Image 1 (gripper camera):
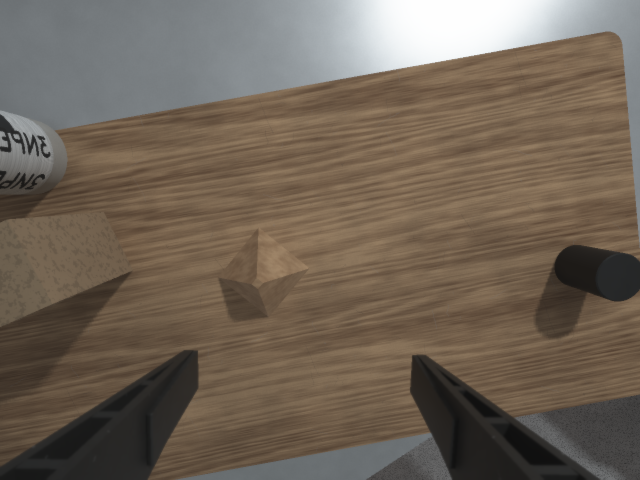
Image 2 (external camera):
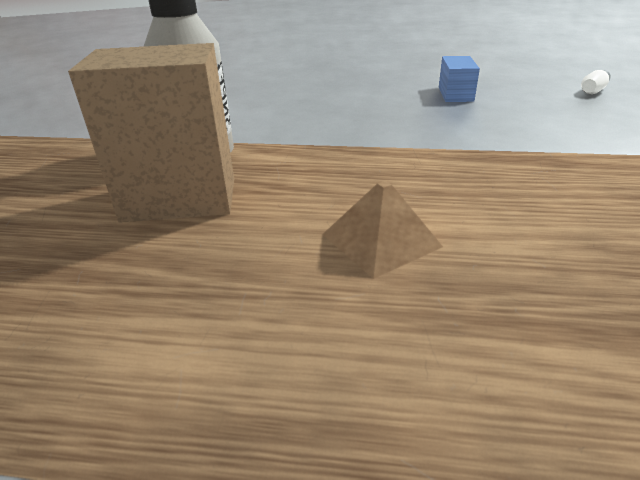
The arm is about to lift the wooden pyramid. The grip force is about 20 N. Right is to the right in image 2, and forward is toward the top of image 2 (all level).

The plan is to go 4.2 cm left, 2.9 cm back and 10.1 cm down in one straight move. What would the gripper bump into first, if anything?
Nothing
